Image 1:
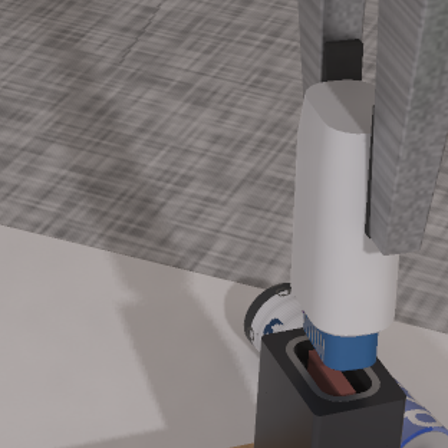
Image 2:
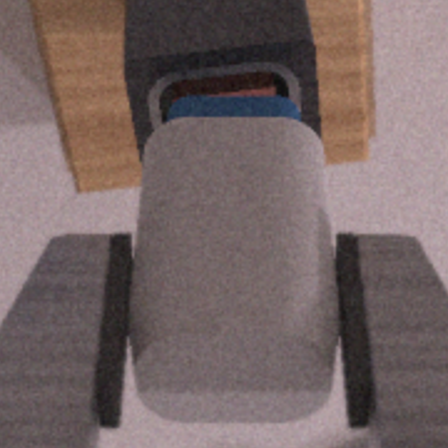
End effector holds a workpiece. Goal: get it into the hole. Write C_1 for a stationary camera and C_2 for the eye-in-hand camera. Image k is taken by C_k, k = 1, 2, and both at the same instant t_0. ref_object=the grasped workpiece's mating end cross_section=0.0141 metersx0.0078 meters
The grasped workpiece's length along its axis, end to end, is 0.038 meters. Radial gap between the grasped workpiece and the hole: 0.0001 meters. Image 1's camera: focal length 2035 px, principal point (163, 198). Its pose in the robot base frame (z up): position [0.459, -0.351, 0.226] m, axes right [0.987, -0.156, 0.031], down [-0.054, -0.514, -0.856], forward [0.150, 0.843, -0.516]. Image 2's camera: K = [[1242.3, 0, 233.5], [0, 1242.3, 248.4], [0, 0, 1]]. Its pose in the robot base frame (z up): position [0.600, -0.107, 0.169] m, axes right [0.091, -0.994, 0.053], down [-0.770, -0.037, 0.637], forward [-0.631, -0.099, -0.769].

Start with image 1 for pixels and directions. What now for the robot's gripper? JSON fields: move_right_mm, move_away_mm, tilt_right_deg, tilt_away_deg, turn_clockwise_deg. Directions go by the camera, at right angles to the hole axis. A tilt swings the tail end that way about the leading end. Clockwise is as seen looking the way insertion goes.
{"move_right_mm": -0.7, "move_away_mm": 0.5, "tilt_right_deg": 2, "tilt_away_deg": -3, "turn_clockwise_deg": -6}
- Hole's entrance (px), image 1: (332, 366)
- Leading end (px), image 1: (339, 344)
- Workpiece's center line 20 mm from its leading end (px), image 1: (346, 222)
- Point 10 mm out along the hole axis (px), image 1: (337, 309)
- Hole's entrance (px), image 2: (225, 106)
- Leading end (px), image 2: (233, 124)
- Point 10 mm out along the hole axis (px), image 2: (229, 158)
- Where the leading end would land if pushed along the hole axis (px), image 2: (231, 102)
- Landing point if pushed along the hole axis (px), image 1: (336, 369)

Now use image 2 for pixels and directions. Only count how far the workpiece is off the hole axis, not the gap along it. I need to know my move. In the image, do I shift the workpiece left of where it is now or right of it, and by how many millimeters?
Left of it, 0.8 mm

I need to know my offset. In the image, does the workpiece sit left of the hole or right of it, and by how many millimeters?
Right of it, 0.8 mm

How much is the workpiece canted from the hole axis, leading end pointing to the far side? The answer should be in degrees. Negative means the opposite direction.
0
